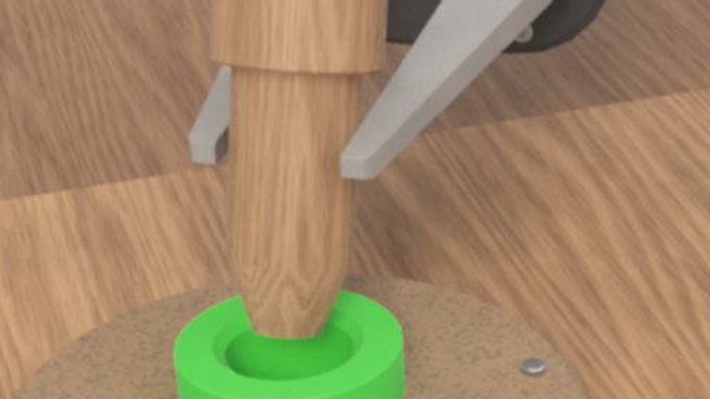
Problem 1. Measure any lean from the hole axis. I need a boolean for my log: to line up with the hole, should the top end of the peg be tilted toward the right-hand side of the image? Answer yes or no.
no
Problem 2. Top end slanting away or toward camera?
away
